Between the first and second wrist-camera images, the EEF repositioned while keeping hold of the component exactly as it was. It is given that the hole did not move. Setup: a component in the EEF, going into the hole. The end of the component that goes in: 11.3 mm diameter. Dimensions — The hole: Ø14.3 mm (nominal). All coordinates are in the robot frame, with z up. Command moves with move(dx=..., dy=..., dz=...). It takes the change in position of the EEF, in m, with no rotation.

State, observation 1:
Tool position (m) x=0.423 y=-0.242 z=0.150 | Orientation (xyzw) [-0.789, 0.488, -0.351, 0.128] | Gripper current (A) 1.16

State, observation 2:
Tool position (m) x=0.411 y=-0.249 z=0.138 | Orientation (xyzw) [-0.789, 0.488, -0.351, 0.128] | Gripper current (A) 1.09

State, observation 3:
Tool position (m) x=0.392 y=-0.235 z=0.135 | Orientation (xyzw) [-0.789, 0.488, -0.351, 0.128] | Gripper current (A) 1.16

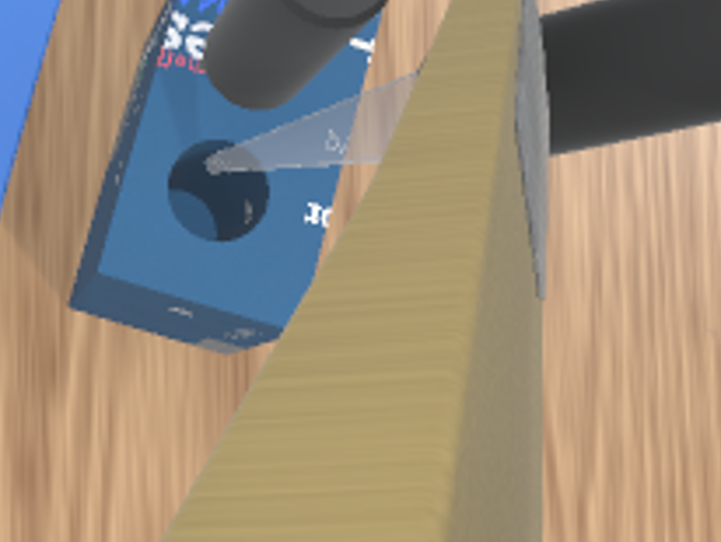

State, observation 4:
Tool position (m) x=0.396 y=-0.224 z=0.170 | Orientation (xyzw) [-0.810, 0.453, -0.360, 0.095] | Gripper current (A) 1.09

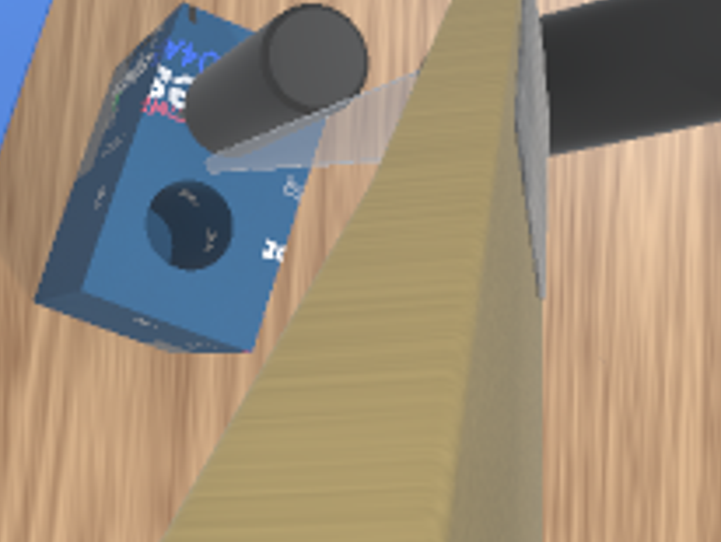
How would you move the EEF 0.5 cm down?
move(dx=0.000, dy=0.000, dz=-0.005)
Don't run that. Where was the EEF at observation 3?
x=0.392 y=-0.235 z=0.135
